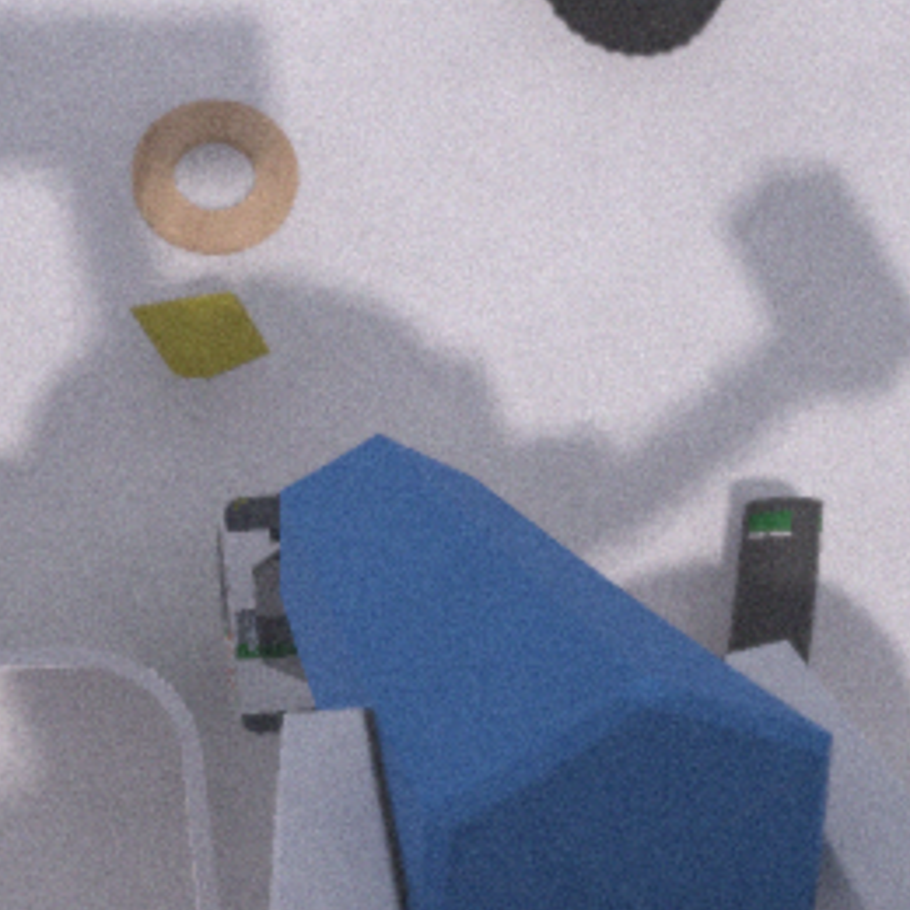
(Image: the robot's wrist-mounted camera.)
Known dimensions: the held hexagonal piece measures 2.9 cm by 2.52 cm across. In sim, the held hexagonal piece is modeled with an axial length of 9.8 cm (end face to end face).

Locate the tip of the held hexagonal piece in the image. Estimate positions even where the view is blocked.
(377, 534)

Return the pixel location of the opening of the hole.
(348, 605)

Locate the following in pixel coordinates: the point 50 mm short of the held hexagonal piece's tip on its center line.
(462, 654)

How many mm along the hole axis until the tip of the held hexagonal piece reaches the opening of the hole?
Hard to tell when looking along the axis: roughly 26 to 48 mm. A look from the side would help.

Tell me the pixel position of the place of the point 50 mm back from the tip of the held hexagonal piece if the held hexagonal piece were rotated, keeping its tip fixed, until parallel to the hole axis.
(456, 474)

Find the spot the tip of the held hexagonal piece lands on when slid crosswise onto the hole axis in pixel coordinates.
(384, 589)

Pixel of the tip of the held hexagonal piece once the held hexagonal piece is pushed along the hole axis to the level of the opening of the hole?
(342, 559)

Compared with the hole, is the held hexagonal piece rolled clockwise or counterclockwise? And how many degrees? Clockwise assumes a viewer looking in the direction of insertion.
clockwise, 4°

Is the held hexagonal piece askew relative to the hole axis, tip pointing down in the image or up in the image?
up

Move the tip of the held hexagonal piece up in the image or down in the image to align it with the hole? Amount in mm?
down, 7.6 mm
